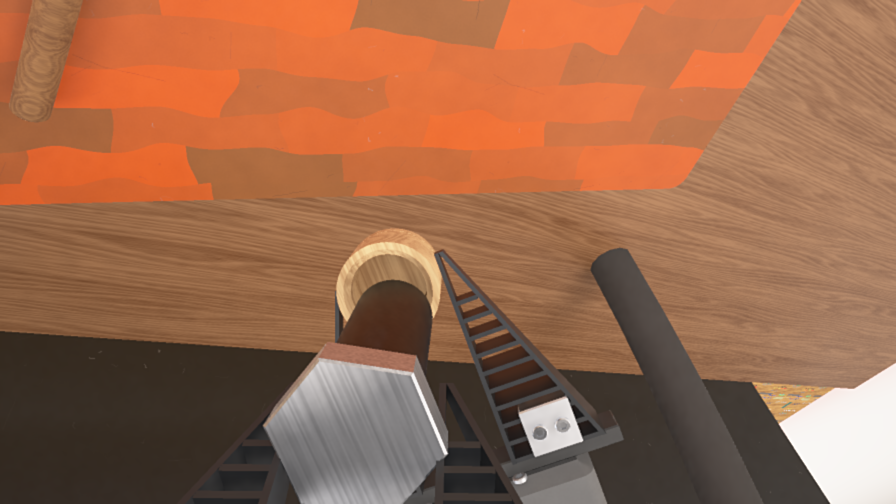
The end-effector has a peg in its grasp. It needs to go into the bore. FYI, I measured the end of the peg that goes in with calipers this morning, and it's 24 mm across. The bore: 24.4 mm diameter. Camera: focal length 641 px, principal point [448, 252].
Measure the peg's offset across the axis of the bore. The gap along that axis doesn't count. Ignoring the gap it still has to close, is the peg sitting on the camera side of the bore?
No
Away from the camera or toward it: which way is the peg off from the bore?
away
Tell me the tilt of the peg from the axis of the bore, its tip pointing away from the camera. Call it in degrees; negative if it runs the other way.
0
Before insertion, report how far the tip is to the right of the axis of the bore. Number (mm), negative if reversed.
4
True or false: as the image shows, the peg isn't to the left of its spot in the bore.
True
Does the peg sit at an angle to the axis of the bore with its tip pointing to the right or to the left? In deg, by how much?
0°
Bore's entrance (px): [388, 293]
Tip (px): [393, 317]
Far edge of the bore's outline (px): [376, 327]
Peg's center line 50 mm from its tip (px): [372, 385]
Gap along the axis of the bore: 8 mm
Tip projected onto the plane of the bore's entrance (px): [396, 309]
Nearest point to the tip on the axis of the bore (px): [385, 300]
